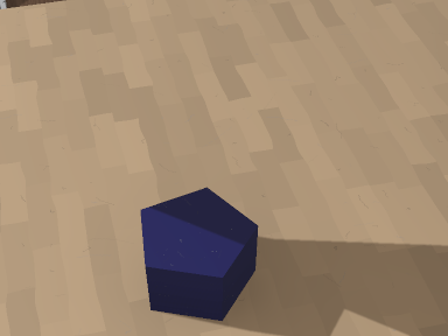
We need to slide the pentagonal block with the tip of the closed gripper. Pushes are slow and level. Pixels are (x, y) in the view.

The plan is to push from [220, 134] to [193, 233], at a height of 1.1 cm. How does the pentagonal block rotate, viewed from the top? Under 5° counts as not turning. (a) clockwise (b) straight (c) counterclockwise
b
